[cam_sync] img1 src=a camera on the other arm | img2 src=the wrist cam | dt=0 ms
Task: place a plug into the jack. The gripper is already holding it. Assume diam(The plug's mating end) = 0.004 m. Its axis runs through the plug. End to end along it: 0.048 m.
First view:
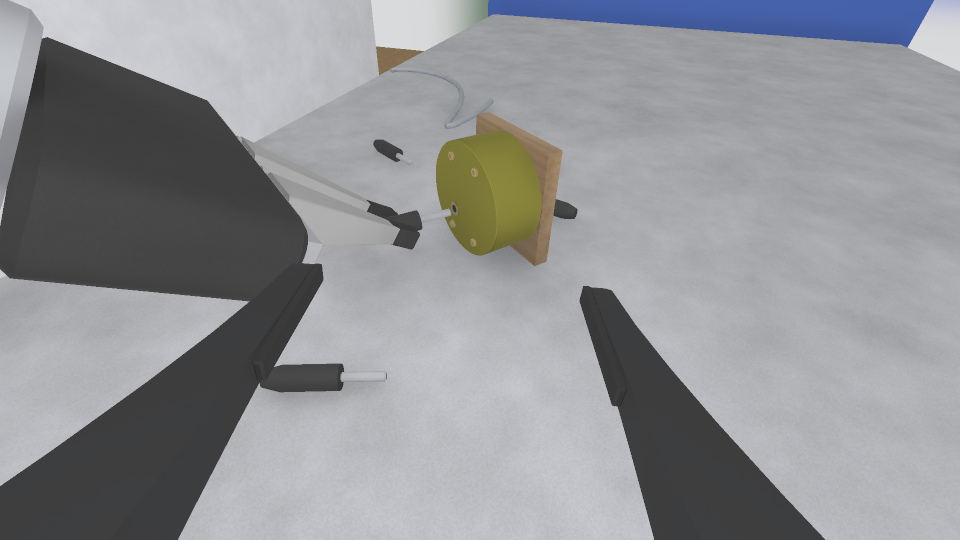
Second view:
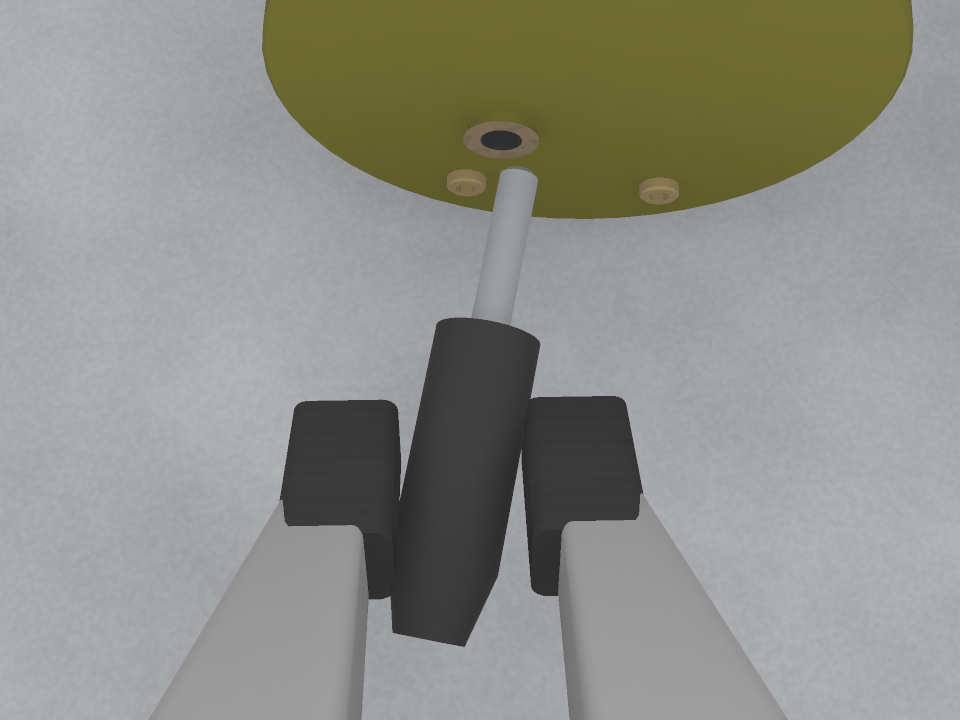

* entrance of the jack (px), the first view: [454, 208]
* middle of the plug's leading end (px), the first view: [450, 212]
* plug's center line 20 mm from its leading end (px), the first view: [415, 220]
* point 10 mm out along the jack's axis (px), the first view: [438, 213]
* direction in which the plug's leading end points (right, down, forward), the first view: [0.91, -0.28, 0.31]
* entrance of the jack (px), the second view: [501, 140]
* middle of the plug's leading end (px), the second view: [520, 172]
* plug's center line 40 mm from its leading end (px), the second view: [445, 553]
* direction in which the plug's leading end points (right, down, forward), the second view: [0.19, -0.95, 0.24]
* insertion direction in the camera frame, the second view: [0.04, -0.96, 0.29]
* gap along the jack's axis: 0.0036 m
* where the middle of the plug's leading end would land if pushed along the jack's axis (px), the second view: [521, 140]
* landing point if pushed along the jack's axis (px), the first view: [456, 210]
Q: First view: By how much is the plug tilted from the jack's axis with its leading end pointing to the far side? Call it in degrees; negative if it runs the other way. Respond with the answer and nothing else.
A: -8
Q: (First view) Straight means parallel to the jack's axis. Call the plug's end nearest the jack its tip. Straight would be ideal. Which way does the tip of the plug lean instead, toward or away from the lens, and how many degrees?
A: Toward the lens, 8°
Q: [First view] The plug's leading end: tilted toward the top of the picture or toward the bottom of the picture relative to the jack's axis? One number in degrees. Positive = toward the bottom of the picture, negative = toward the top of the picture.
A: 2
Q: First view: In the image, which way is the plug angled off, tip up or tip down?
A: Tip down
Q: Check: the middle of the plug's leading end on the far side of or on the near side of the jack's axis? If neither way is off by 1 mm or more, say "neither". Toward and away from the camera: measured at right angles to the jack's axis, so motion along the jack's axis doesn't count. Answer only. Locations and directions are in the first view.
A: near side
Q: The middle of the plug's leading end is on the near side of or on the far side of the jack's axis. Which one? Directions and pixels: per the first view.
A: near side
